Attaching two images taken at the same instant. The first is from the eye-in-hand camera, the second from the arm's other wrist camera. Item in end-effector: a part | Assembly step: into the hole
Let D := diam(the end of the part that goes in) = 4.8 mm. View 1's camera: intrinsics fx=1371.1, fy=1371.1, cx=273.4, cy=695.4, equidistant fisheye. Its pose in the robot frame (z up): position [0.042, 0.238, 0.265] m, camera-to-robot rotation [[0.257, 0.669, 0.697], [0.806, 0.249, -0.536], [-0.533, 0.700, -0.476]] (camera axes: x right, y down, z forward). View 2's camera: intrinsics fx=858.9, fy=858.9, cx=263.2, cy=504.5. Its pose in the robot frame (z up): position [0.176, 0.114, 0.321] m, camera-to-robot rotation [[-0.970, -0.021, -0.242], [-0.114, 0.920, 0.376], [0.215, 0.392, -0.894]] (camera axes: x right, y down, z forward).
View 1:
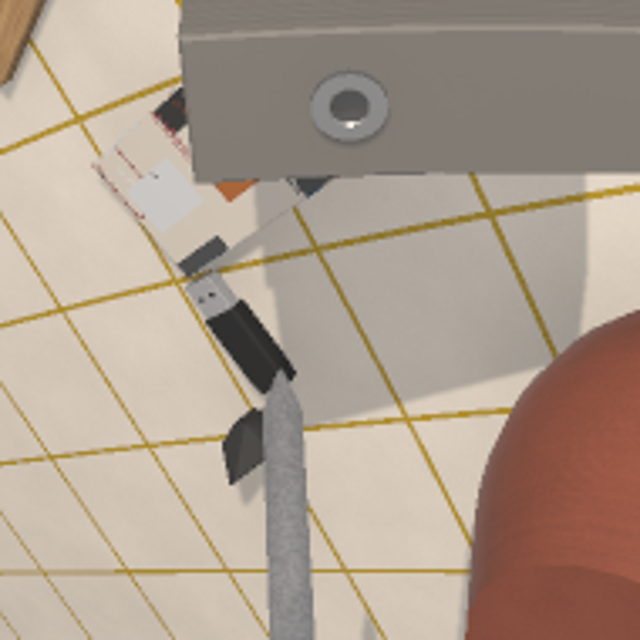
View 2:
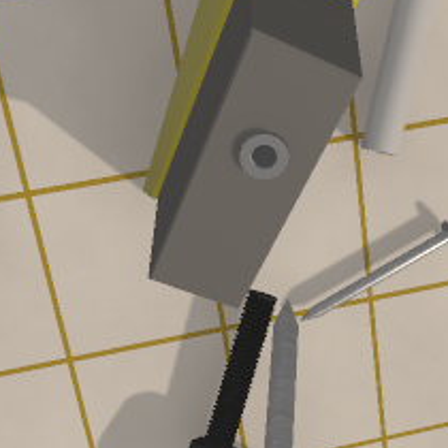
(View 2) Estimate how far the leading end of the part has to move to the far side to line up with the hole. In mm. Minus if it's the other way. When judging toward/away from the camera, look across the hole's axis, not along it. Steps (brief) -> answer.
View 2: tip at (287, 301), hole at (264, 157)
View 1: tip at (280, 371), hole at (349, 107)
Let g be the gap along the axis, d the offset away from view 2's camera, and s the offset to the right in view 2
s ≈ 4.7 mm
In view 2 it looks 25.9 mm out along the axis: 0.52 g + 0.85 d - 0.02 s = 25.9
In view 1 it looks 31.8 mm out along the axis: 0.49 g - 0.33 d - 0.81 s = 31.8
Solving: g = 66.0 mm, d = -9.8 mm
So: +9.8
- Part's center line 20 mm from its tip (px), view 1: (285, 491)
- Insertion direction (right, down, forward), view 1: [0.00, -0.81, 0.59]
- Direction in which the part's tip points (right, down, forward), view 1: [-0.03, -0.83, 0.55]
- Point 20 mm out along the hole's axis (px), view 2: (264, 205)
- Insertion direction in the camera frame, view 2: [0.00, -0.81, 0.59]
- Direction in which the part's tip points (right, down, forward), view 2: [0.06, -0.81, 0.59]
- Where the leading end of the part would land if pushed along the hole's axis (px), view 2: (282, 117)
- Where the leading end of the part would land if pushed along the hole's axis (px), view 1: (279, 111)

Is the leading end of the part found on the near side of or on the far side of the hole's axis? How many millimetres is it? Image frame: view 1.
Far side, 0.1 mm

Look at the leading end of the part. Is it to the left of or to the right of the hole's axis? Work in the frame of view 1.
Left

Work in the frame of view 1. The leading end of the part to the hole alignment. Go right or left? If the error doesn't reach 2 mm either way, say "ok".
Right
